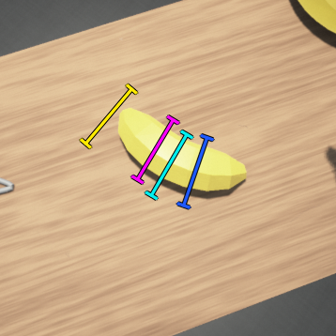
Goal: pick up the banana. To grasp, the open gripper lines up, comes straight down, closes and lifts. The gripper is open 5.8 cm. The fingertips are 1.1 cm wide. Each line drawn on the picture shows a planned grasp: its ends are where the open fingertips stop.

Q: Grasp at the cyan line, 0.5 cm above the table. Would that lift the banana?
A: Yes
